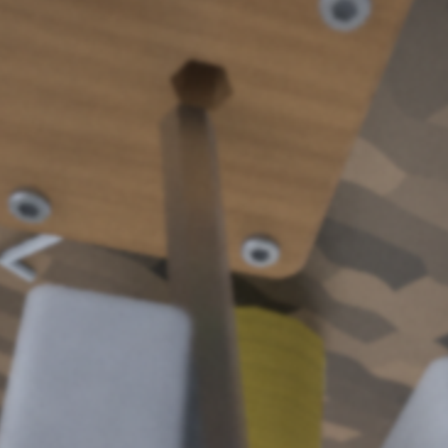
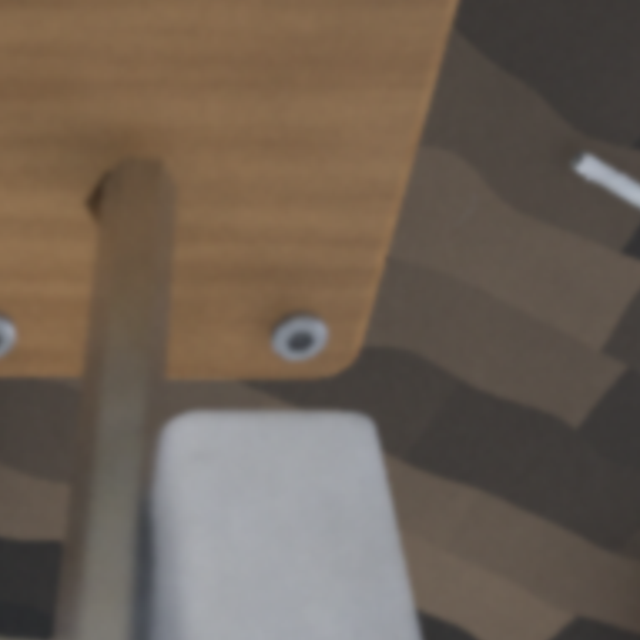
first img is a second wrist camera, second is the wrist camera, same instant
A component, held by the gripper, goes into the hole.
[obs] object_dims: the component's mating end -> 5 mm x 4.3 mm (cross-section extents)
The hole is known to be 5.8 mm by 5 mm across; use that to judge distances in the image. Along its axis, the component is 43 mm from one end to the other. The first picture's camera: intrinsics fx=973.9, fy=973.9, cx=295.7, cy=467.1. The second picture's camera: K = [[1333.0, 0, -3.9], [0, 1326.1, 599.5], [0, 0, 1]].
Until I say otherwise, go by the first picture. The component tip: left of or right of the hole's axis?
Left
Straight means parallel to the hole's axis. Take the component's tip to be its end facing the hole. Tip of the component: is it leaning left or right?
Left.
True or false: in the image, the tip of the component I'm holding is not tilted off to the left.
False
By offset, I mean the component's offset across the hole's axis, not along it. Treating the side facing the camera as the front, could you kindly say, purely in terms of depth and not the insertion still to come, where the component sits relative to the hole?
Behind it
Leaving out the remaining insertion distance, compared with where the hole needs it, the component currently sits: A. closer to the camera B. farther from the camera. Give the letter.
B
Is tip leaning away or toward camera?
away
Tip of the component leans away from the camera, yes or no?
Yes
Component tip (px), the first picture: [187, 123]
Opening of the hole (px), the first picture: [201, 85]
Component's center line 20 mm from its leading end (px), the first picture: [200, 289]
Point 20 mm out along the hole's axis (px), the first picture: [184, 261]
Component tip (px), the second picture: [140, 181]
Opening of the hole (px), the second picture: [125, 203]
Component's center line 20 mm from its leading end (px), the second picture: [122, 398]
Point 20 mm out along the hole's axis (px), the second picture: [145, 393]
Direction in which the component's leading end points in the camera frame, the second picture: [0.11, -0.82, 0.56]
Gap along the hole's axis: 1.8 mm
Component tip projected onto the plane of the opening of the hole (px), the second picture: [138, 166]
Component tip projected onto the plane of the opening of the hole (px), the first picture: [188, 109]
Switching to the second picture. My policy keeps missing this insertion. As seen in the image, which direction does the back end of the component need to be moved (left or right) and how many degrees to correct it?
Right, 7.5 degrees
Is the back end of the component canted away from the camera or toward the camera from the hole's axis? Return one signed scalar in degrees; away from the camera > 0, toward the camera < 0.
4.1
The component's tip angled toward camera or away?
toward
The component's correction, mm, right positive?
-1.2 mm
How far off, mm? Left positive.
-1.2 mm
